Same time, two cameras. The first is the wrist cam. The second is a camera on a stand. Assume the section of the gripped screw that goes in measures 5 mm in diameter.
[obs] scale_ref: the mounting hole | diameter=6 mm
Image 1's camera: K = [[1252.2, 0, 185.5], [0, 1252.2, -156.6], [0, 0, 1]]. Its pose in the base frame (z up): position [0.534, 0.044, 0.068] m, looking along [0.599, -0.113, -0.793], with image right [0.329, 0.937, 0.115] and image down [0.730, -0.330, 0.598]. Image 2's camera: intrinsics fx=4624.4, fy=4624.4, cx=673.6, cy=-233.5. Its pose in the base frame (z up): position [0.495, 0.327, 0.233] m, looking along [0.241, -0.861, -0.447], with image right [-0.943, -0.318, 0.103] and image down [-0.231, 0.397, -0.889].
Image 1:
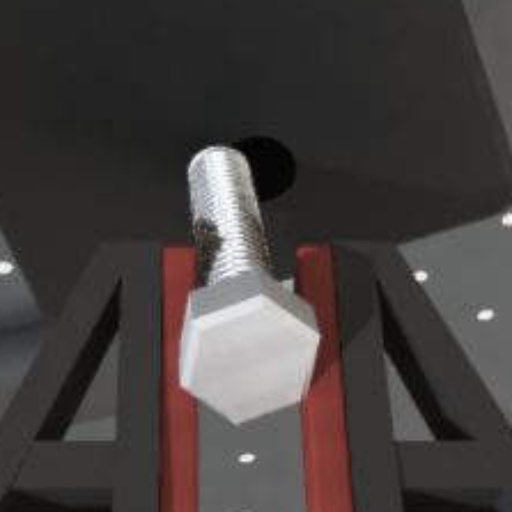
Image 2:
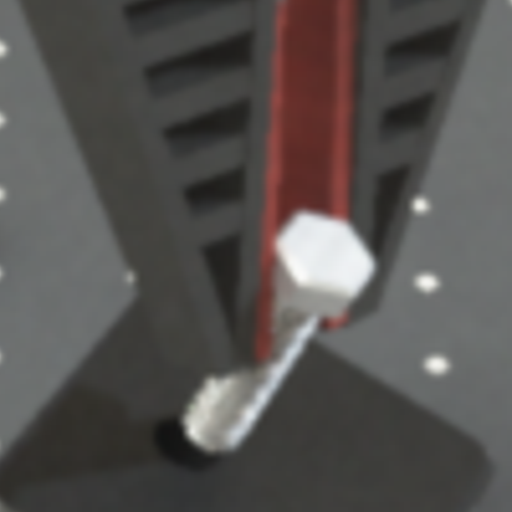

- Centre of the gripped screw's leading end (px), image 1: (218, 173)
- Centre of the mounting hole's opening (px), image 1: (258, 169)
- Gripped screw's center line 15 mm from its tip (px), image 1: (236, 281)
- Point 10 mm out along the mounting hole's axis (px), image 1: (265, 249)
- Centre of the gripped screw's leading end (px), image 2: (212, 428)
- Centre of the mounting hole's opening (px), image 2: (186, 443)
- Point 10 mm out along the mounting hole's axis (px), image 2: (229, 359)
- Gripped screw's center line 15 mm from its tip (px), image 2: (283, 318)
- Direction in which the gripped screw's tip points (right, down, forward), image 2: [-0.44, 0.68, 0.58]
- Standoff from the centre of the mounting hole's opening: 0.4 mm
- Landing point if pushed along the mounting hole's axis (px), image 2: (210, 431)
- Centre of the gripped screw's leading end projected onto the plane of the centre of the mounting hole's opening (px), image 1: (218, 170)

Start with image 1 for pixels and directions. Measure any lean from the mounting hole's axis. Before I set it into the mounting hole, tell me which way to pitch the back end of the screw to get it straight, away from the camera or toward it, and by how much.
Away from the camera by 5.5°

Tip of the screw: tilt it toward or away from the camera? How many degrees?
Toward, 5.5°

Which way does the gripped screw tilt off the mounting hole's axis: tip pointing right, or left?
Left

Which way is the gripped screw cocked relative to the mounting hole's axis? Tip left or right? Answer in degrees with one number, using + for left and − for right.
3.5
